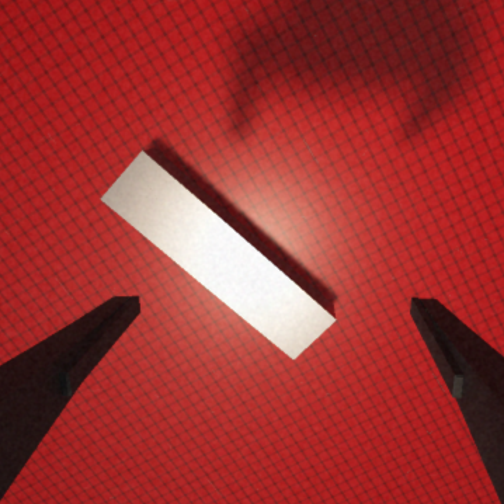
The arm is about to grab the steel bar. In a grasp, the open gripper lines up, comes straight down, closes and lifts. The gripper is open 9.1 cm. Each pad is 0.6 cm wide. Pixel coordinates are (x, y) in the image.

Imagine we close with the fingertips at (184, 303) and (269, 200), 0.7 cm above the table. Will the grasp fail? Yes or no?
No
